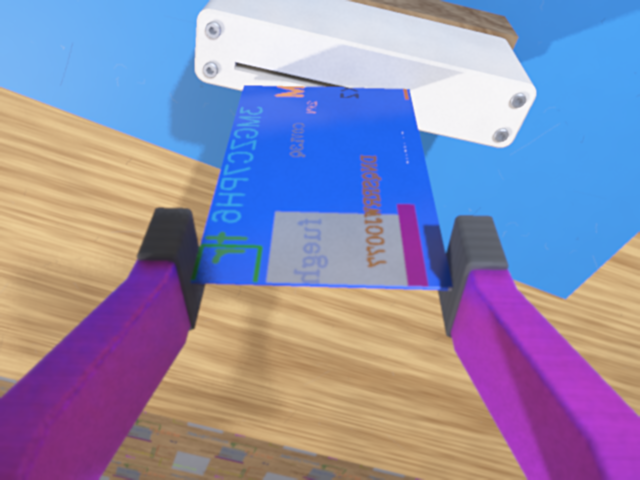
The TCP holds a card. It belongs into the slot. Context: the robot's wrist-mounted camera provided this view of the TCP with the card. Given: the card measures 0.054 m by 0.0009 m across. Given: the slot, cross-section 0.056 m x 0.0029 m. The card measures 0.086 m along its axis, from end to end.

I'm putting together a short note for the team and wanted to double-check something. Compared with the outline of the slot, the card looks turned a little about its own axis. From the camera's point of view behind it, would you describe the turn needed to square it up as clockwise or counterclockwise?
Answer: Clockwise

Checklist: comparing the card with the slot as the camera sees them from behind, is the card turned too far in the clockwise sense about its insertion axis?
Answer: No

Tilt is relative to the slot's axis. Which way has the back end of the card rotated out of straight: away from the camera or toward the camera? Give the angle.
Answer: Away from the camera, 3°

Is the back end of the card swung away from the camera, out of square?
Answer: Yes

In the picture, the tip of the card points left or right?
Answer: left

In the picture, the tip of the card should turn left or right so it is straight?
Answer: right

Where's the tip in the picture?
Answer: (326, 87)

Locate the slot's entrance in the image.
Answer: (318, 84)

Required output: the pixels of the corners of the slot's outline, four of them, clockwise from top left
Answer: (234, 61), (402, 99), (399, 107), (233, 69)

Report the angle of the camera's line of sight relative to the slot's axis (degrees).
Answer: 24°

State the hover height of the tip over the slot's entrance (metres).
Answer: 0.0014 m

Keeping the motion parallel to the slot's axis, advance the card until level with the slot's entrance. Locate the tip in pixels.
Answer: (326, 86)

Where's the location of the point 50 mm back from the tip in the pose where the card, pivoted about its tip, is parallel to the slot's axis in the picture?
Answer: (315, 170)
